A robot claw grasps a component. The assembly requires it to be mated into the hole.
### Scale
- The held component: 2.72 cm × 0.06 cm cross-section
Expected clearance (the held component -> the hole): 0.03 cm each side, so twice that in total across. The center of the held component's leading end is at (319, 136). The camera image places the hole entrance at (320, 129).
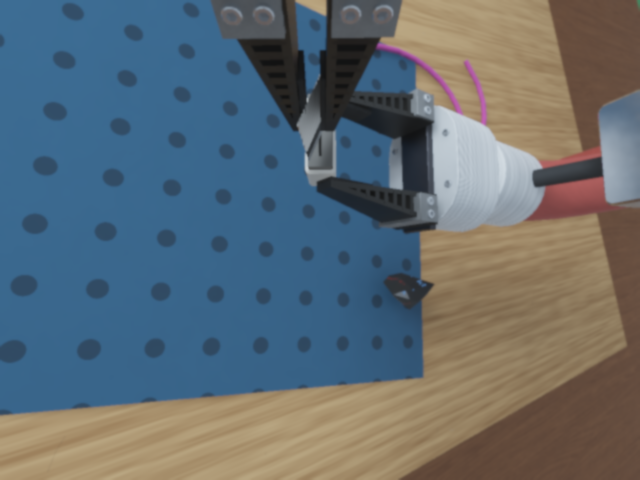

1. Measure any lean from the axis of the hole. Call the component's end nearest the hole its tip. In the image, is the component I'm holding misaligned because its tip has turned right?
Yes

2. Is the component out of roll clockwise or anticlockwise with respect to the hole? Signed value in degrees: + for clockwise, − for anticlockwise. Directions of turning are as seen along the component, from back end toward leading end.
23

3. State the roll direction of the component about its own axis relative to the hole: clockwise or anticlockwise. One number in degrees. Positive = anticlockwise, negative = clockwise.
-23

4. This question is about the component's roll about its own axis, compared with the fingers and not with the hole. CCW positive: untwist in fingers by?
+23°

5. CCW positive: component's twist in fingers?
-23°

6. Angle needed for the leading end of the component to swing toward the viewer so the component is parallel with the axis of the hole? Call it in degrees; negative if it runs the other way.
-5

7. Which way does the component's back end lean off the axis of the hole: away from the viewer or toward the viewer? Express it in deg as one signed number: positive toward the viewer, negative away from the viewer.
-5

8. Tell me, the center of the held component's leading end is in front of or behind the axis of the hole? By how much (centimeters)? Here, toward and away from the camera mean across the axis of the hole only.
0.6 cm in front

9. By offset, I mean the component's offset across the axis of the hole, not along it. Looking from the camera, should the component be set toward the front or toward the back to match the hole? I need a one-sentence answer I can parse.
It should be set toward the back.
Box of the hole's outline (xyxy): [318, 103, 321, 156]
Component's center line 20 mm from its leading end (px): (315, 115)
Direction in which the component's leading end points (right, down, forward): [0.10, 0.18, 0.98]
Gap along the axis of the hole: 0.7 cm
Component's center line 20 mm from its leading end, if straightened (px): (317, 119)
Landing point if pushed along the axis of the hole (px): (320, 141)
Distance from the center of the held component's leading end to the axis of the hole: 0.6 cm
